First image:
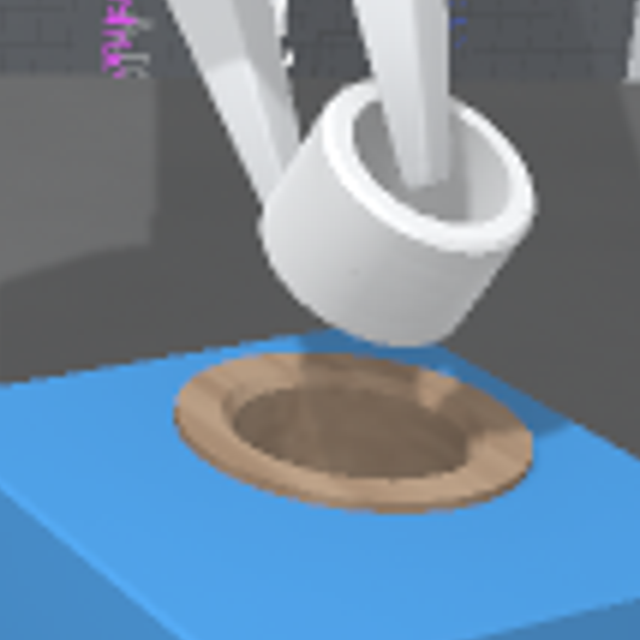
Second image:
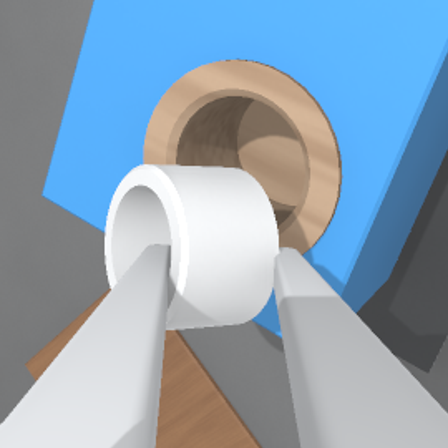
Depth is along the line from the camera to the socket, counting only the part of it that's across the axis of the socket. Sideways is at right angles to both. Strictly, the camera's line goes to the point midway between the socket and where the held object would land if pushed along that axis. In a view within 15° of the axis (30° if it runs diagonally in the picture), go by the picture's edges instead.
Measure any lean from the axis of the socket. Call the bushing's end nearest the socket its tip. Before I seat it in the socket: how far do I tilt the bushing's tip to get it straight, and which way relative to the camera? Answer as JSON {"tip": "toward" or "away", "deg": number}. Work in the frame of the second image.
{"tip": "away", "deg": 22}

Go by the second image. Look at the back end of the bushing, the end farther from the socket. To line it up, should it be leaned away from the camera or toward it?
Toward it

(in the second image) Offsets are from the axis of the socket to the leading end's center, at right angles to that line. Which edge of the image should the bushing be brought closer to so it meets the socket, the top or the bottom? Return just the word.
top

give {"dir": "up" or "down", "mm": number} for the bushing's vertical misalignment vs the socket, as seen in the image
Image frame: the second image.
{"dir": "down", "mm": 11}

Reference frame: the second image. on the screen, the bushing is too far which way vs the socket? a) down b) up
a

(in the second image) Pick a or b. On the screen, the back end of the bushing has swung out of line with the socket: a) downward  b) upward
b

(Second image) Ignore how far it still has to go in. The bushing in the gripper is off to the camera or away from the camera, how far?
To the camera, 1 mm.

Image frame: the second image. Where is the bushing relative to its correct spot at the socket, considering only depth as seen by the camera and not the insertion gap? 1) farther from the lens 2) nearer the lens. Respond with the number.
2
